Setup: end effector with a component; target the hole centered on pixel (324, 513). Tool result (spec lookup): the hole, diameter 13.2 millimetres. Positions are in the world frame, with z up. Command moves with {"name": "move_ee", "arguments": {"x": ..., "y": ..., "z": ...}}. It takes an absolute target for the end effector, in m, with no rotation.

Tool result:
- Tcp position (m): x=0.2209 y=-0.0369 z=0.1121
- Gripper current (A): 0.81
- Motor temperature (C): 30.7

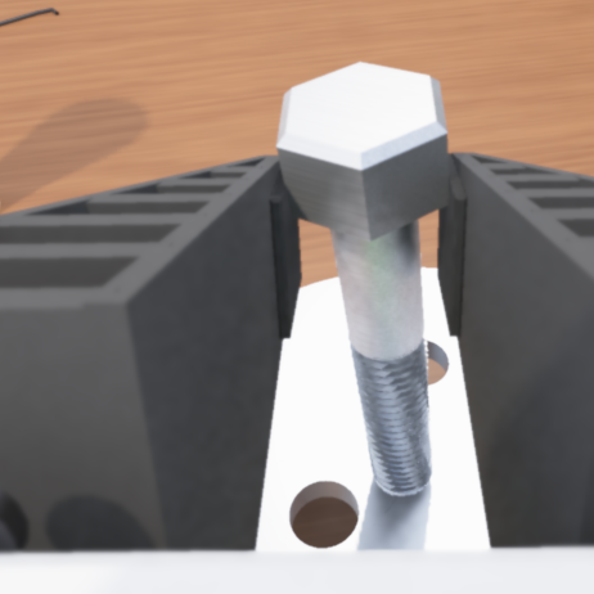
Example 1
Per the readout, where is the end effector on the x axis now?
0.2209 m

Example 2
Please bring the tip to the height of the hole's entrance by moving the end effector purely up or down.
{"name": "move_ee", "arguments": {"x": 0.2209, "y": -0.0369, "z": 0.1098}}
